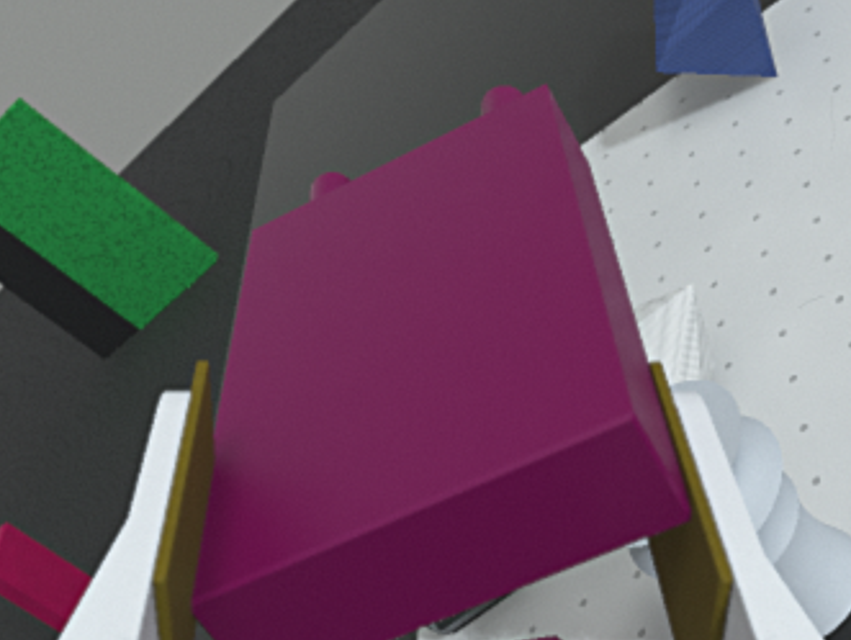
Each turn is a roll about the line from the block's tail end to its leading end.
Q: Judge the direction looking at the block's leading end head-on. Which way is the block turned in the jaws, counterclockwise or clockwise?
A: Clockwise
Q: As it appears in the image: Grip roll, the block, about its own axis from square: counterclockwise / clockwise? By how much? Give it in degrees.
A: Counterclockwise, 29°
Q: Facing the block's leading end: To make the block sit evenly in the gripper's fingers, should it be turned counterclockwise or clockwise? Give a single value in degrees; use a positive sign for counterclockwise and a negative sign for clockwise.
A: 29
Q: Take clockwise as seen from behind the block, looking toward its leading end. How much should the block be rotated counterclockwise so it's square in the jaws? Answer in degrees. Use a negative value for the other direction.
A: -29
